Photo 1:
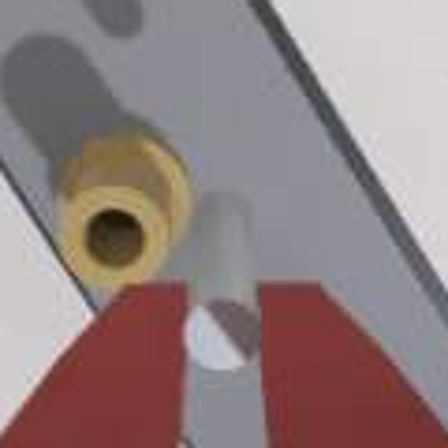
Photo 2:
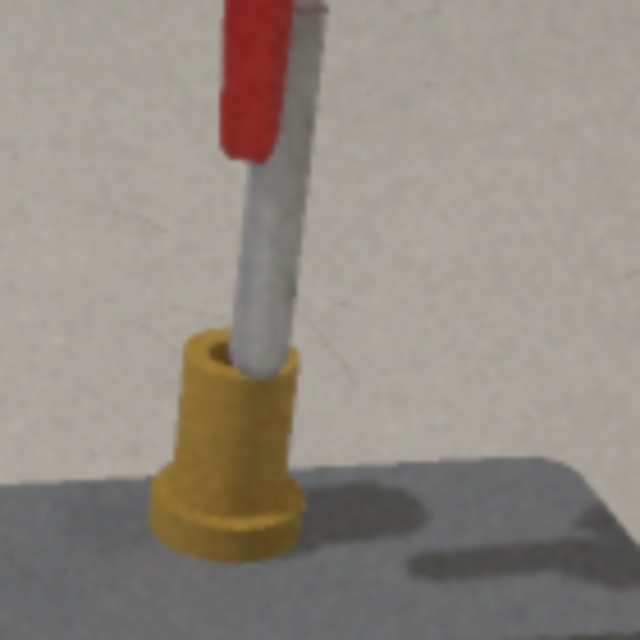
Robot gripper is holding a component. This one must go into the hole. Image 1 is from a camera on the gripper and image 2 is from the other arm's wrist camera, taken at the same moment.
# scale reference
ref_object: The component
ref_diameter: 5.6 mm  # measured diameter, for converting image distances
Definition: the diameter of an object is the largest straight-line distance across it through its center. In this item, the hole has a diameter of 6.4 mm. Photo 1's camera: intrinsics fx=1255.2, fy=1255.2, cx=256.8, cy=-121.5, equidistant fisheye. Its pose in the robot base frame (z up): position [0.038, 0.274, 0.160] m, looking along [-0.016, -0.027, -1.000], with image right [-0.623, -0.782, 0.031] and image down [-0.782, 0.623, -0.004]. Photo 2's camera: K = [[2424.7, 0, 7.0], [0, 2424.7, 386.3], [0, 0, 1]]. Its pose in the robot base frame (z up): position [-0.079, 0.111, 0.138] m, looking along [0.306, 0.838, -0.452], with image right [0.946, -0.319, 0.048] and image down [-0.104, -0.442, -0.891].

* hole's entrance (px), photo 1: (113, 238)
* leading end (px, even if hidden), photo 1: (221, 209)
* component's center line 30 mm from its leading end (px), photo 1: (222, 308)
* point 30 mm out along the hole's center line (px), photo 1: (83, 340)
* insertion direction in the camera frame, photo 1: [-0.03, 0.00, 1.00]
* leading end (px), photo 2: (256, 376)
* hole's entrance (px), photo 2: (241, 352)
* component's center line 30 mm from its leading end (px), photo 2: (289, 71)
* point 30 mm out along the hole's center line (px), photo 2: (271, 62)
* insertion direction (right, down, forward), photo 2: [-0.05, 0.89, 0.45]
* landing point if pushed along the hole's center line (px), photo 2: (253, 408)
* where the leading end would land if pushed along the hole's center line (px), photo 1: (221, 201)
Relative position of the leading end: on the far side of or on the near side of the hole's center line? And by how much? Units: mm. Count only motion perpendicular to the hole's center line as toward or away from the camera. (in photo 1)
near side, 5.8 mm
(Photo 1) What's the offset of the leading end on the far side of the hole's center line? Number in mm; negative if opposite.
-5.8
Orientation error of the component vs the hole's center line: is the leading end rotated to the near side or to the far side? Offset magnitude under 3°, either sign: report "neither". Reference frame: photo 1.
neither
